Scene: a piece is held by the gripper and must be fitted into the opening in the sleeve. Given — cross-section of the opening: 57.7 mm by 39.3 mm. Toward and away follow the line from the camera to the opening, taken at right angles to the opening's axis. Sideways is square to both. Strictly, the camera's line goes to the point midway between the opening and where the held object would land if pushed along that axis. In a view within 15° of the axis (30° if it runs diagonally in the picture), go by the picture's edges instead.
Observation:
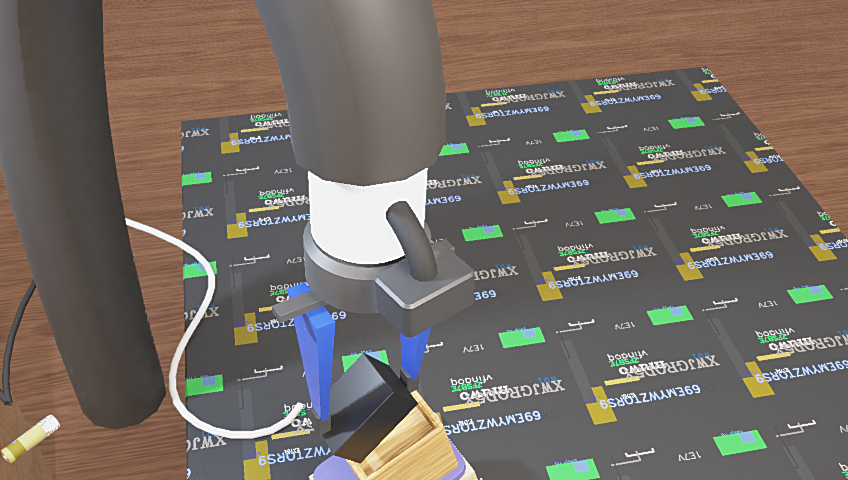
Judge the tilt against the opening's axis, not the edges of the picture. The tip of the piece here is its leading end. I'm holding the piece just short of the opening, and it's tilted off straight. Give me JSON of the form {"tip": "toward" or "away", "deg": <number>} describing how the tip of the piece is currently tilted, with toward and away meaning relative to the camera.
{"tip": "away", "deg": 4.1}

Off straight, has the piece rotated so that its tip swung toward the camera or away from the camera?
Away from the camera

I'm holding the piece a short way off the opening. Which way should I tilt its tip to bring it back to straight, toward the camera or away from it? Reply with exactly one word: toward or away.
toward

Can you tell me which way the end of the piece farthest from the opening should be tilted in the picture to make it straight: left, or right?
Right

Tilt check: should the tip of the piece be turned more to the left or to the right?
left

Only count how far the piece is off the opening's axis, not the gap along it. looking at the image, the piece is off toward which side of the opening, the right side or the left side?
the left side
